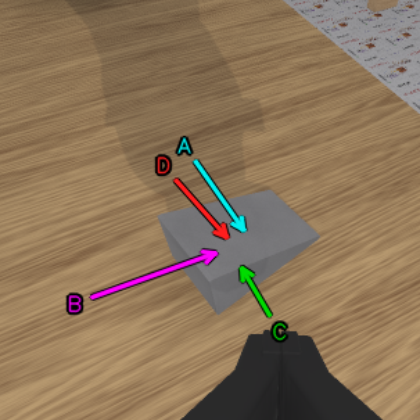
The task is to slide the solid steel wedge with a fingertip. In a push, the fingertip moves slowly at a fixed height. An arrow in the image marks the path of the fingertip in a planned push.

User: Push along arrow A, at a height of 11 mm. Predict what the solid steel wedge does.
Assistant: It slides, and turns clockwise by about 20° (seen from above).
